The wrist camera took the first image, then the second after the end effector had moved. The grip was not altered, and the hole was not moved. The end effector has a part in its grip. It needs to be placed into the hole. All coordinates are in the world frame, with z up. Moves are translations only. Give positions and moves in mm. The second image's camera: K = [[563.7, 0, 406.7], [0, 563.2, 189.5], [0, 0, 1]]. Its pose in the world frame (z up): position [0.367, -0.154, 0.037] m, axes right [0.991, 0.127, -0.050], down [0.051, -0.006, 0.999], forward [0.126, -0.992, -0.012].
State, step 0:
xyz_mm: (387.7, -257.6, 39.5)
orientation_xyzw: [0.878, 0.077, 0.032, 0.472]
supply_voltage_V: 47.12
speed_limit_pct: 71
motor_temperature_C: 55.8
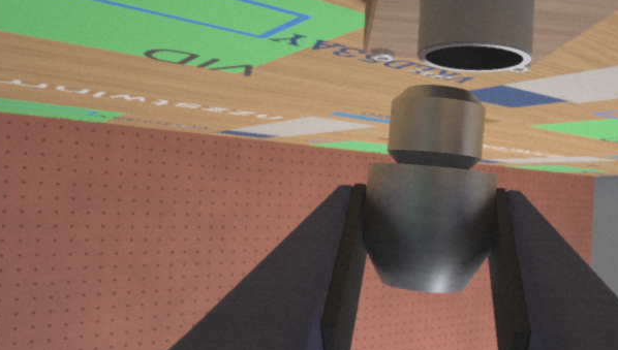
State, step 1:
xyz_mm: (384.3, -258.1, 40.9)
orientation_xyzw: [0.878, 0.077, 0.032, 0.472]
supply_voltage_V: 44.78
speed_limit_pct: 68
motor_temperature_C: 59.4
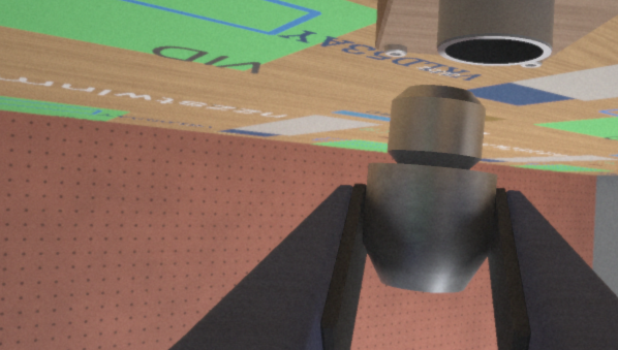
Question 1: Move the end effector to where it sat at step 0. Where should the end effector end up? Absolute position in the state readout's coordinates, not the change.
(387.7, -257.6, 39.5)
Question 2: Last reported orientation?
[0.878, 0.077, 0.032, 0.472]
